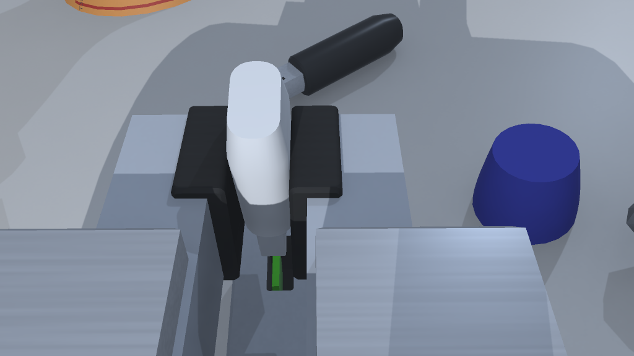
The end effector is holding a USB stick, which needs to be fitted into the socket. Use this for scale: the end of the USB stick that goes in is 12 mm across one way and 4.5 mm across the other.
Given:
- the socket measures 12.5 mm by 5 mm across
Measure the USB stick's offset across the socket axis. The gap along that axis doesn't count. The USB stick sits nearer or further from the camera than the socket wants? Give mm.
Further, 2.7 mm.
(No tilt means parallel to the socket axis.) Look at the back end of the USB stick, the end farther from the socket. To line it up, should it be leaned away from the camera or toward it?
Away
